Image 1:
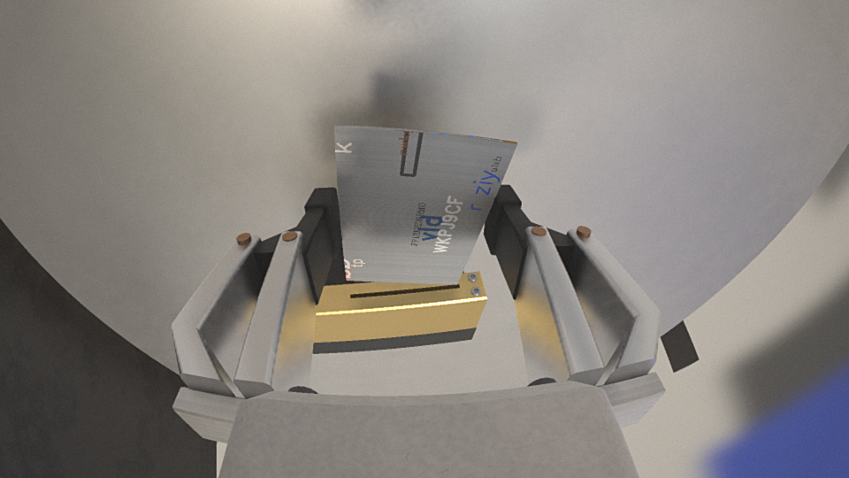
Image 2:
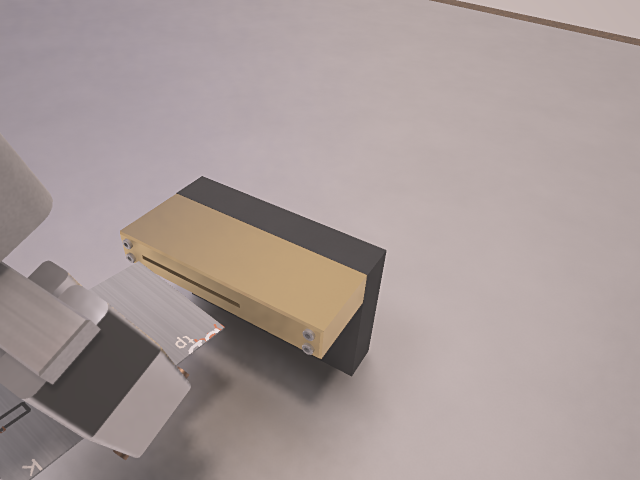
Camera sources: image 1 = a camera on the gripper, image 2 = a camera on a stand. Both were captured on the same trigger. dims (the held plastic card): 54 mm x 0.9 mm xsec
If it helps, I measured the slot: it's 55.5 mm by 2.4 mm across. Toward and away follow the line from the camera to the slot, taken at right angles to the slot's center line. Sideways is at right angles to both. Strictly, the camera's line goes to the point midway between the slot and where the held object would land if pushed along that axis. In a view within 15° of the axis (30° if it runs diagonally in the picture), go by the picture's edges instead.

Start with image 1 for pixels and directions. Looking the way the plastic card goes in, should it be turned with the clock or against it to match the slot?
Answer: Against it
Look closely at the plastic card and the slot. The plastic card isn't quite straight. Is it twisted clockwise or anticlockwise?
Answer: clockwise
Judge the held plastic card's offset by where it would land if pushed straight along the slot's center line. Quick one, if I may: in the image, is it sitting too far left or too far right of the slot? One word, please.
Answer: left
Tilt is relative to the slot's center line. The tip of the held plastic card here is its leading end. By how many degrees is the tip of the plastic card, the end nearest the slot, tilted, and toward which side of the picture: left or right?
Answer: 6.7° to the left
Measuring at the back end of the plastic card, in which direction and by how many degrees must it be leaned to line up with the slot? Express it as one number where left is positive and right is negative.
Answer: +6.7°
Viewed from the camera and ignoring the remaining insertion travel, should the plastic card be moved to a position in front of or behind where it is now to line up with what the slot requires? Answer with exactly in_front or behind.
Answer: in_front
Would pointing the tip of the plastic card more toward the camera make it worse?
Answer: No
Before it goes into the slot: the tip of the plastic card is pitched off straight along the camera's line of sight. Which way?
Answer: Away from the lens
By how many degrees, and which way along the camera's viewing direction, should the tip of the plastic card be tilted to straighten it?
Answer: 1.9° toward the camera
